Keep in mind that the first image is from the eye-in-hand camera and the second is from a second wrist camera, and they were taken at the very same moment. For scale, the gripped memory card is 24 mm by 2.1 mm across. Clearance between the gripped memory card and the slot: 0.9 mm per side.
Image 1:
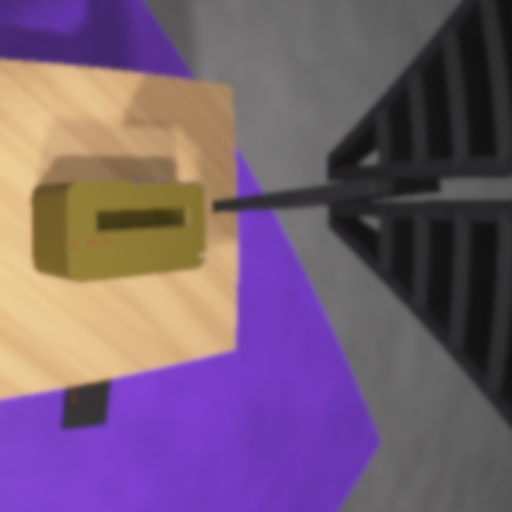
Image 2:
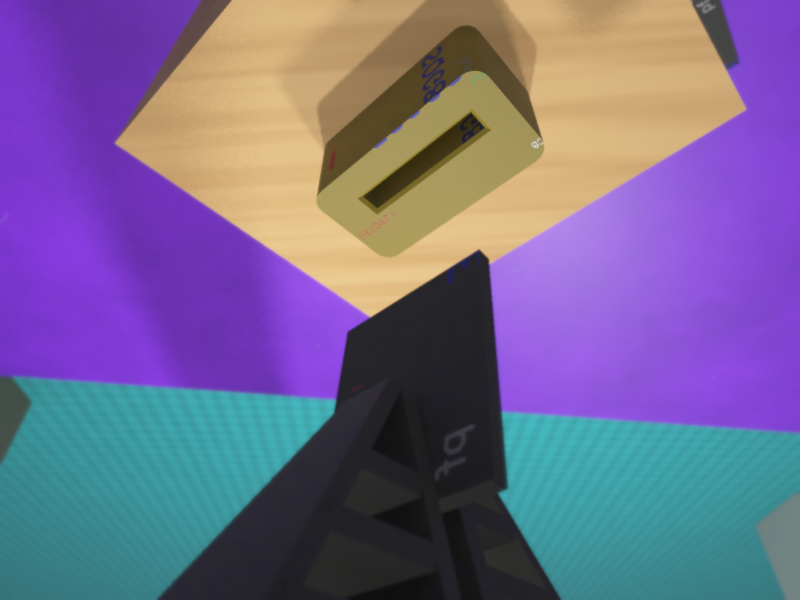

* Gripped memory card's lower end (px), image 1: [257, 205]
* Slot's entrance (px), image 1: [145, 218]
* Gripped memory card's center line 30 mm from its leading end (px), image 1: [399, 187]
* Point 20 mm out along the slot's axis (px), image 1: [204, 219]
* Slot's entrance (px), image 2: [420, 165]
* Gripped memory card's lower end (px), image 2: [413, 296]
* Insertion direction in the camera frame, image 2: [0.00, -0.74, 0.68]
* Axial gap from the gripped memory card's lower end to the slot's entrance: 34 mm
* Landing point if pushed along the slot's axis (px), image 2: [410, 154]
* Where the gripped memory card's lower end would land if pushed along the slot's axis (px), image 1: [145, 204]

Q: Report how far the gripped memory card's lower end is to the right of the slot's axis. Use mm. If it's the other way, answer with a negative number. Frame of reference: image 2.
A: -2

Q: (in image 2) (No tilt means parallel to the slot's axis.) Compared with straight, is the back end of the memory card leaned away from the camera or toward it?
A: Toward the camera

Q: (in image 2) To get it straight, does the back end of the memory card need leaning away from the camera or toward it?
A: Away from the camera

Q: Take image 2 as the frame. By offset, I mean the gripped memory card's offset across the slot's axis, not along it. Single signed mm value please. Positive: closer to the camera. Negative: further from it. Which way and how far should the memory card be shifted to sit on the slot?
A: -2

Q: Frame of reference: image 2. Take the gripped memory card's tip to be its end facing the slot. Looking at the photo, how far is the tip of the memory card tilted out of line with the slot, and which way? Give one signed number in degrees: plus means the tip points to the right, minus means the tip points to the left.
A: 3°

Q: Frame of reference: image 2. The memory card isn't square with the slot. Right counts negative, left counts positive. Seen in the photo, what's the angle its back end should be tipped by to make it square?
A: -3°

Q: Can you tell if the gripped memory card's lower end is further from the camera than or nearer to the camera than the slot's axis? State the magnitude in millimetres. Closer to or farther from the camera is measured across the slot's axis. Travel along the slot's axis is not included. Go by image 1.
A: 0 mm
